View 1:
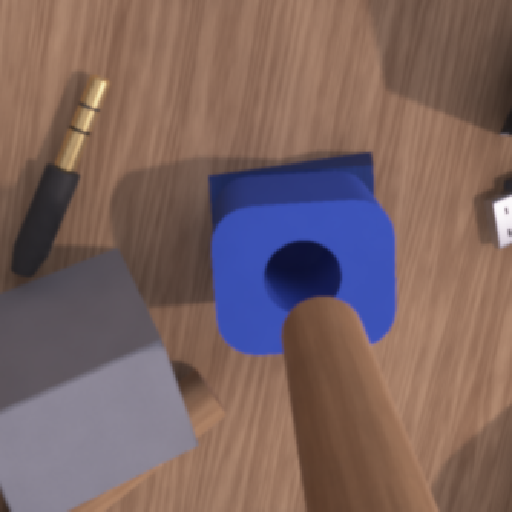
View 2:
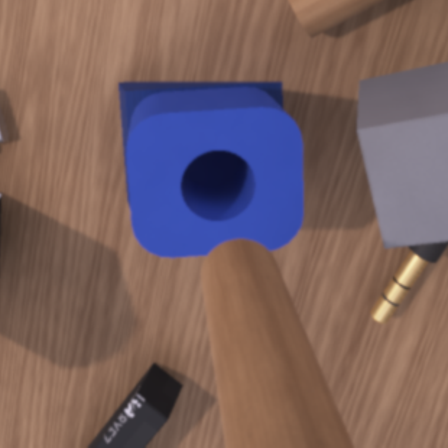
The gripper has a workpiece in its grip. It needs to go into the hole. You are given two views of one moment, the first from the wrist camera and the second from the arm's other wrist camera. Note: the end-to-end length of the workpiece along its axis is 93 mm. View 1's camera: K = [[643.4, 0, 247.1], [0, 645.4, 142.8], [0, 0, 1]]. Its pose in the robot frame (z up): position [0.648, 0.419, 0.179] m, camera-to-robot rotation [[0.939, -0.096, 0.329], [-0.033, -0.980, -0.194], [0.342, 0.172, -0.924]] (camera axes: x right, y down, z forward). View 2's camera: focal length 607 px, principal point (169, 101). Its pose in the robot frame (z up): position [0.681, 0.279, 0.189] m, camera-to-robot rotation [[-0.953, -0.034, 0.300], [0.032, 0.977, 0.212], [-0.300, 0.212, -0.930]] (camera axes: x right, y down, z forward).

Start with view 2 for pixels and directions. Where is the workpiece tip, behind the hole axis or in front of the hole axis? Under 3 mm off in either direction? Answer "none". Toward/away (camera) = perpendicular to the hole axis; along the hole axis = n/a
Behind

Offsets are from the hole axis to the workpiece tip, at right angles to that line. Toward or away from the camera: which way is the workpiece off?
Away from the camera
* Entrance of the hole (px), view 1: (302, 277)
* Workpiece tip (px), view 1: (321, 335)
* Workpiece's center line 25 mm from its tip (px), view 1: (340, 402)
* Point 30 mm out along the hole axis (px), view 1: (315, 327)
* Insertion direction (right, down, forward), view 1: [-0.02, -0.20, 0.98]
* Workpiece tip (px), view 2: (239, 275)
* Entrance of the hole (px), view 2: (218, 186)
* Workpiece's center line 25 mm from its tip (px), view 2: (256, 337)
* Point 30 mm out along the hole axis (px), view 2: (229, 225)
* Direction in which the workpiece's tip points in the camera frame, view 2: [-0.02, -0.20, 0.98]
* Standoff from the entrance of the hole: 44.8 mm
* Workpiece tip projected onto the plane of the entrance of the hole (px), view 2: (219, 204)
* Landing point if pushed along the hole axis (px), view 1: (301, 258)
